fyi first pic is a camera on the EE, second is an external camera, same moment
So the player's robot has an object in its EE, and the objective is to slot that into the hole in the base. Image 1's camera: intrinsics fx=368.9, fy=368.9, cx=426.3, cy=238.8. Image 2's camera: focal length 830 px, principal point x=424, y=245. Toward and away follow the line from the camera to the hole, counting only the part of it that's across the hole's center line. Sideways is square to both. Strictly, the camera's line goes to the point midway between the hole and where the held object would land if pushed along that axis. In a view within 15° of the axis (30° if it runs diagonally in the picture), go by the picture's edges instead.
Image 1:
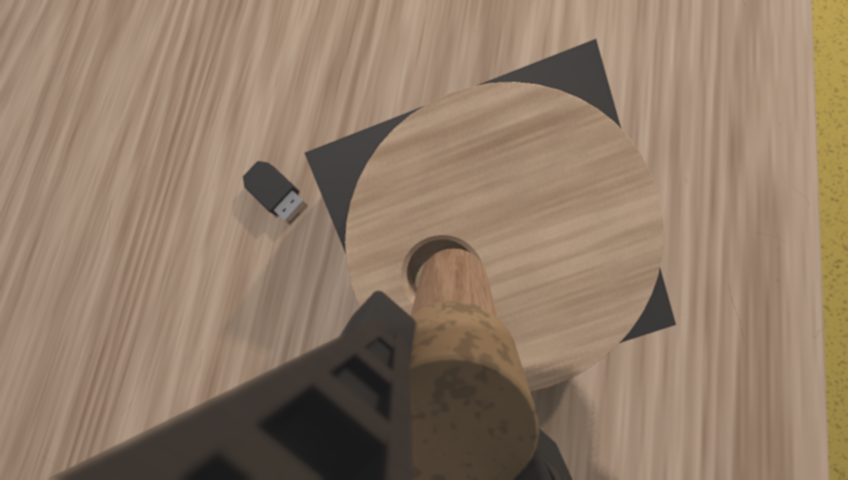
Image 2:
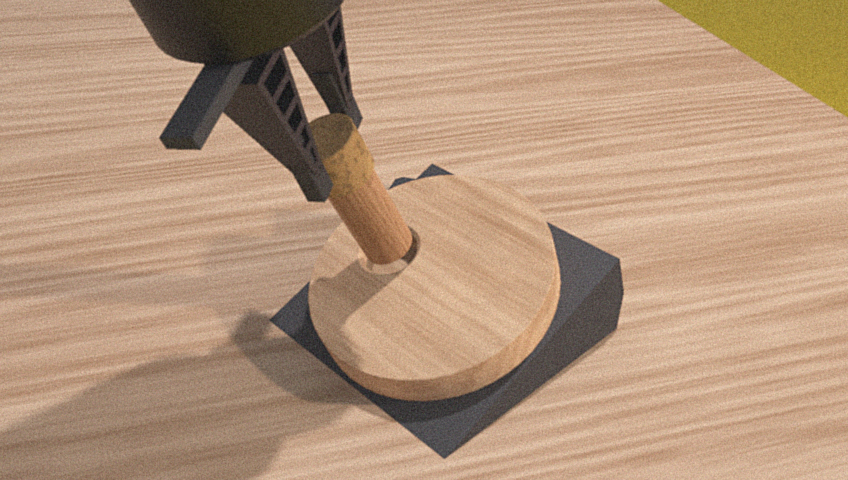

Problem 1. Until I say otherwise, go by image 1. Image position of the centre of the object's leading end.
x=453, y=280

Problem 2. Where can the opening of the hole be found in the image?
x=442, y=275

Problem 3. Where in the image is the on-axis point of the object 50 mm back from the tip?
x=453, y=357

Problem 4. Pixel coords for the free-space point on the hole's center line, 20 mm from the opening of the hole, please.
x=443, y=291

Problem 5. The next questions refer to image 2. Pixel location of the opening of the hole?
x=389, y=248

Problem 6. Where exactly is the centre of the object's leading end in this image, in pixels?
x=388, y=244

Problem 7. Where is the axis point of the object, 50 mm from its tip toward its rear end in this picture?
x=344, y=174

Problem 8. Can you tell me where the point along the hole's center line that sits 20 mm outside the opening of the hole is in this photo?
x=376, y=222

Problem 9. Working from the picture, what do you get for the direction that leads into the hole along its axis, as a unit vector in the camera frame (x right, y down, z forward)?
[0.25, 0.61, 0.75]

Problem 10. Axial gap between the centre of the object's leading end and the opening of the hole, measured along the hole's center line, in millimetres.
7.4 mm

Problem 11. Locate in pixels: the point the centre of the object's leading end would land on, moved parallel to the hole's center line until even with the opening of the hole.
x=392, y=253

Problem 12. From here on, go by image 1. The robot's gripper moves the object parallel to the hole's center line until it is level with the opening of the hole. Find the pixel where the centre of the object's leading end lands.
x=452, y=275

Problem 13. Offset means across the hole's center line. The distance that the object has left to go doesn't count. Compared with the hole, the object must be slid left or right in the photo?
Left

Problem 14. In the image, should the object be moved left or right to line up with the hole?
Left

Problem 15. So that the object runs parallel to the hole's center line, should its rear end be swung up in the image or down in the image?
up

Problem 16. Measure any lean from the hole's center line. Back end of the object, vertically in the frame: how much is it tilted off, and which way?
5°, down

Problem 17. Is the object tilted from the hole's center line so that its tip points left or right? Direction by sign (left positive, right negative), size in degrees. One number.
-3

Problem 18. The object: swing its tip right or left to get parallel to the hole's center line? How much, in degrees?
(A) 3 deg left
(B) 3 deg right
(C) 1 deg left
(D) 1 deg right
A
